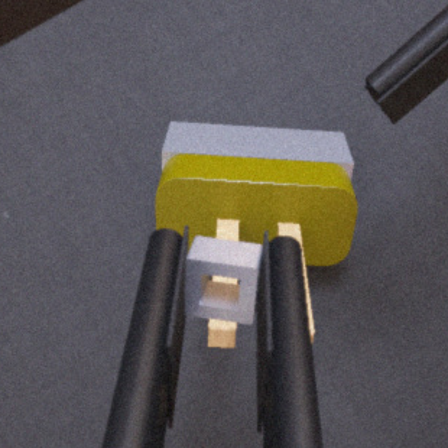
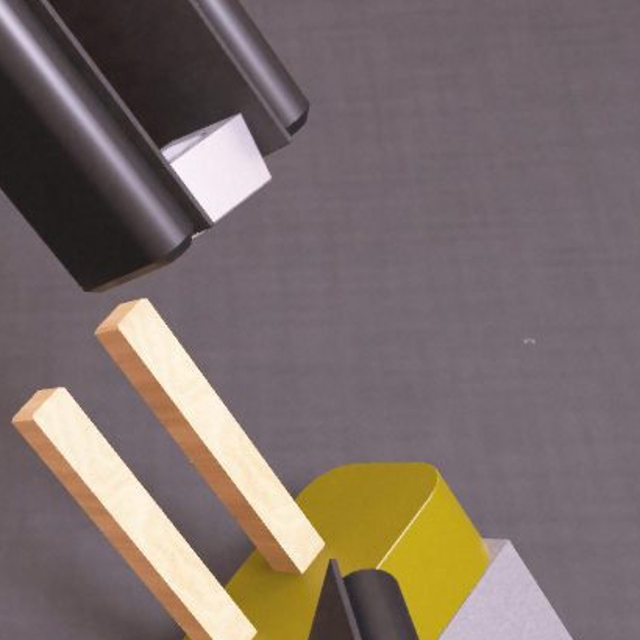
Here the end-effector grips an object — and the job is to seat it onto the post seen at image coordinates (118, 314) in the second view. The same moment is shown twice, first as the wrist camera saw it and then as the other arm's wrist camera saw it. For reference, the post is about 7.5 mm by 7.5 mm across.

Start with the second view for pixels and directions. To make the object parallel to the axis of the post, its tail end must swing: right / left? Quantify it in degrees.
7 degrees left

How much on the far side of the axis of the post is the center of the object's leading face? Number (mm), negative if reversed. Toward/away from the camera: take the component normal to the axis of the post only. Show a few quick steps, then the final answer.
The second view: leading end at x=199, y=218, post at x=118, y=314
The first view: leading end at x=227, y=267, post at x=221, y=338
Let g be the gap along the axis, d the offset away from the second view's camera, and s the offset to the right in the second view
s ≈ 17.7 mm
In the second view it looks 3.5 mm out along the axis: 0.96 g + 0.27 d - 0.01 s = 3.5
In the first view it looks 0.4 mm across the axis (right is positive): -0.55 d - 0.83 s = 0.4
Solving: g = 11.5 mm, d = -27.4 mm
Answer: -27.4

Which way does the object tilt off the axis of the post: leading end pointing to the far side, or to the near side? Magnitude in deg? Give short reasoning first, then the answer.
If it were straight, the object would be seen about 76° from end-on
It's seen about 80° from end-on
Its tail end leans 80 - 76 = 4° to the far side, so its leading end points to the near side
Answer: 4 degrees to the near side
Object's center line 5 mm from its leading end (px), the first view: x=223, y=280
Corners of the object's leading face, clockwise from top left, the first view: x=195, y=234, x=263, y=244, x=258, y=299, x=193, y=289
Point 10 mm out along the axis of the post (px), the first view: x=220, y=364
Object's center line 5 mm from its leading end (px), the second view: x=182, y=185
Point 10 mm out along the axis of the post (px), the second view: x=82, y=265
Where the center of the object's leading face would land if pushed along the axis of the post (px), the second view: x=245, y=285
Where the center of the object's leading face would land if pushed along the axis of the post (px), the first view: x=228, y=240

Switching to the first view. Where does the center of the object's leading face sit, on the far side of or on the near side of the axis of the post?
Near side

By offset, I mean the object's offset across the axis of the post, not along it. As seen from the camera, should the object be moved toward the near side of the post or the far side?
far
